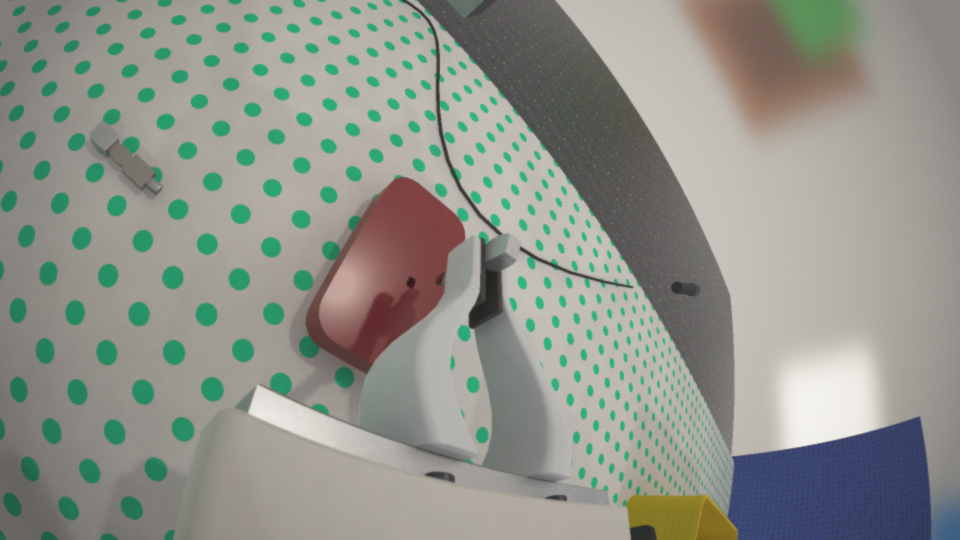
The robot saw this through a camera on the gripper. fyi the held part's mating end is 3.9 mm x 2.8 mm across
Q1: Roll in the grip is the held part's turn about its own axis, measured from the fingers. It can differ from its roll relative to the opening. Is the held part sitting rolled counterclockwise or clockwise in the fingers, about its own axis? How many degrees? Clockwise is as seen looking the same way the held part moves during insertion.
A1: Unclear from this view: probably between 13 degrees clockwise and 16 degrees counterclockwise. I'd look again from closer, or from another side.

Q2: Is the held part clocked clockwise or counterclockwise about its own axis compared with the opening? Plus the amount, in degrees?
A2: Hard to tell from this view: somewhere between 11 degrees clockwise and 18 degrees counterclockwise. A closer look or another angle would help.

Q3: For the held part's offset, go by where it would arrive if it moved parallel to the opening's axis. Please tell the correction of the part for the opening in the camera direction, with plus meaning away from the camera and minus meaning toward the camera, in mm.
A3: -4.4 mm

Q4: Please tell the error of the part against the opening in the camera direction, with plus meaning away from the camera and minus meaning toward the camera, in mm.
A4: +4.4 mm

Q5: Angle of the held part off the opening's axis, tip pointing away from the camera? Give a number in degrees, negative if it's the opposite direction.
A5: +3
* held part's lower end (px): (439, 280)
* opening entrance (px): (411, 282)
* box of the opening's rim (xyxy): [406, 276, 415, 288]
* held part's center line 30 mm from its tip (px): (493, 255)
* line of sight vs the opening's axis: 36 degrees
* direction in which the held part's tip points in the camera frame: [-0.63, 0.27, 0.73]
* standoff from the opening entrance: 10.0 mm
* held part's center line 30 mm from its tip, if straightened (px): (497, 255)
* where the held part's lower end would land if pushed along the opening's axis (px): (423, 287)
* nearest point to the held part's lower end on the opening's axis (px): (426, 275)
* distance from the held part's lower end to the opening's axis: 5.8 mm
